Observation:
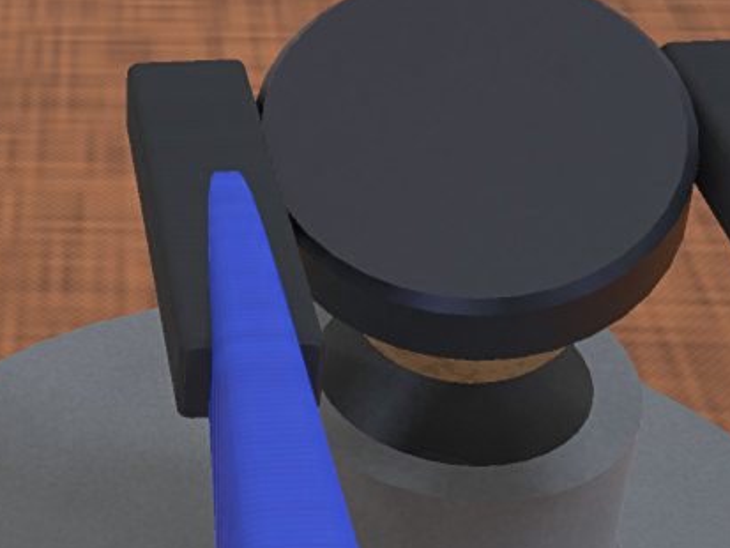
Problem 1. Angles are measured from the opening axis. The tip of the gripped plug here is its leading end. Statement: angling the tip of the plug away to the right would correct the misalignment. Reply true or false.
false
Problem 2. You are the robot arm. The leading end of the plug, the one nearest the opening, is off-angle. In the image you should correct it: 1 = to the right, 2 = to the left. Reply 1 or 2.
2
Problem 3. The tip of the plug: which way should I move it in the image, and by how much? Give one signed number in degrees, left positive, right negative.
3.3°
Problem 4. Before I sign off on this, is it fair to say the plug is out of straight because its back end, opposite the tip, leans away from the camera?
No
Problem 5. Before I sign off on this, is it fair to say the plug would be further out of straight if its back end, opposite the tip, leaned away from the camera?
No
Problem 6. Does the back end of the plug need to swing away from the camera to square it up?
Yes
